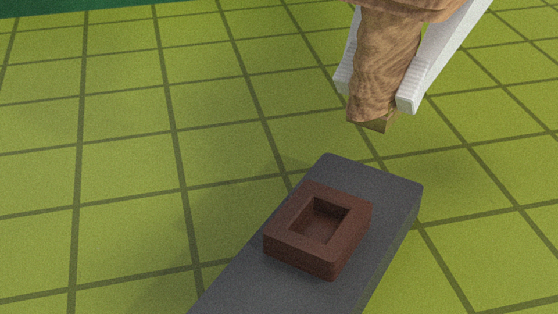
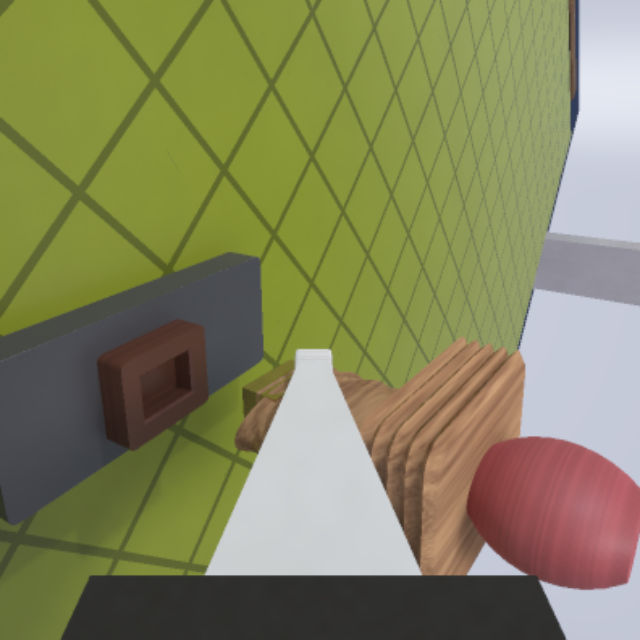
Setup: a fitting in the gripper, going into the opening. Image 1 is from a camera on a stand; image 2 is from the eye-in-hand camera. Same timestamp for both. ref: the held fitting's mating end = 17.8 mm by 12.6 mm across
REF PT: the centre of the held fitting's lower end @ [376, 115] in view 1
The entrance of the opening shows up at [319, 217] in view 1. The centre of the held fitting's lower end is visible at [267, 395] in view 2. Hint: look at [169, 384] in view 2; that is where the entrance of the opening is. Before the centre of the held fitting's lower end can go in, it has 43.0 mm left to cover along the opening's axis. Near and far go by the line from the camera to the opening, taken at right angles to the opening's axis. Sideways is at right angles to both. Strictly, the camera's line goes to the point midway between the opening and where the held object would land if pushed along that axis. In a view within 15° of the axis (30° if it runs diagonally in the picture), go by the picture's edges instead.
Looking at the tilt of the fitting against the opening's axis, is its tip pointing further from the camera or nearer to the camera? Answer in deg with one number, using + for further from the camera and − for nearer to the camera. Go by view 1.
-4

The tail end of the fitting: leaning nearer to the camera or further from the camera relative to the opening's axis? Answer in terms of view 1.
further

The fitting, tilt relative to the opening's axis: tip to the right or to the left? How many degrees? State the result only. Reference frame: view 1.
left, 3°
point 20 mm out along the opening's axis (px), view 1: [321, 173]
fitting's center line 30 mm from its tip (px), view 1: [393, 22]
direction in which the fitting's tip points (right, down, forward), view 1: [-0.06, 0.82, 0.56]
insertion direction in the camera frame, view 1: [0.00, 0.79, 0.62]
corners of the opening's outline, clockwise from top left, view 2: [141, 377], [190, 350], [193, 391], [146, 421]
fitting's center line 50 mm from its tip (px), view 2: [460, 469]
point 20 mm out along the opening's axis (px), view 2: [219, 403]
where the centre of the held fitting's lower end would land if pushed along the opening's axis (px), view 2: [145, 354]
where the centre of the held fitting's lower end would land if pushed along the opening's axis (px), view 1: [363, 217]
